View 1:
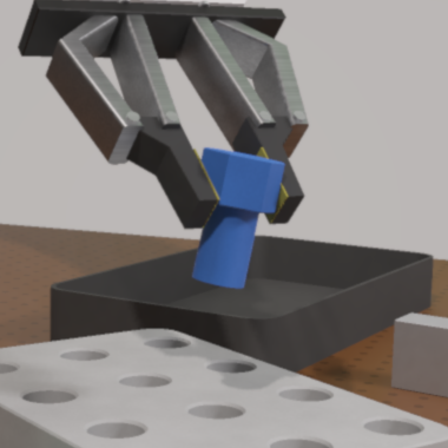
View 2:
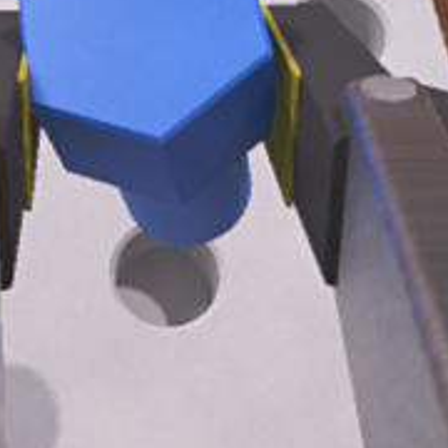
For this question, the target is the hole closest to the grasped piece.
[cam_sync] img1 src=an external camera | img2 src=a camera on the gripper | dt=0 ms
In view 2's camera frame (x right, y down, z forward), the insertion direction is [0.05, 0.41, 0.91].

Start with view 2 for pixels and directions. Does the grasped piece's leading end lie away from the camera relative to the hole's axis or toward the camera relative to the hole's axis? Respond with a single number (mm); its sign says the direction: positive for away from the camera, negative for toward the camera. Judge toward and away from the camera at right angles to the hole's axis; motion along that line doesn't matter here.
+0.1
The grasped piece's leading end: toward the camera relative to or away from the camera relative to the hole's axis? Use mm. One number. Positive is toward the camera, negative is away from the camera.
-0.1
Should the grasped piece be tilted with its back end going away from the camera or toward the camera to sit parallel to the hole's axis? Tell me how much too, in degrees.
0°
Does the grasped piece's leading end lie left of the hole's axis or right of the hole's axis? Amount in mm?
Right, 0.5 mm
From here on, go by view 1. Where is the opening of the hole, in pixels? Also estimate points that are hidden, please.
(215, 409)
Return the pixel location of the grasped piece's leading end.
(218, 281)
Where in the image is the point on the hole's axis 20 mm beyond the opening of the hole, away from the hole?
(217, 354)
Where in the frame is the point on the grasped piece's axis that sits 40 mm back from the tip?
(241, 168)
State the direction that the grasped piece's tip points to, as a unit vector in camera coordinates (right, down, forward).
[-0.20, 0.98, 0.10]
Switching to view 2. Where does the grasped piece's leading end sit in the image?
(186, 185)
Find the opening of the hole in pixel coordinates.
(167, 273)
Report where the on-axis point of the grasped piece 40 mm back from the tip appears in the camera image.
(144, 43)
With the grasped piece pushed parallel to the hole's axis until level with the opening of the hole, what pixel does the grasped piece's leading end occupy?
(170, 273)
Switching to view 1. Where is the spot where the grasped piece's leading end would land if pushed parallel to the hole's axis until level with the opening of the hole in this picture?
(214, 410)
